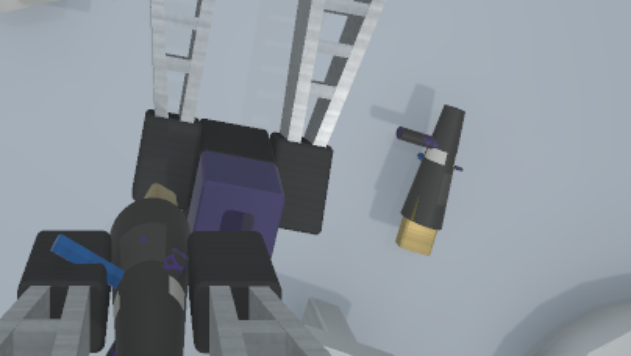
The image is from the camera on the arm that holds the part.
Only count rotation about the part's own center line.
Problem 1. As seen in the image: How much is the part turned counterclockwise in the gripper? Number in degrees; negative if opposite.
-31
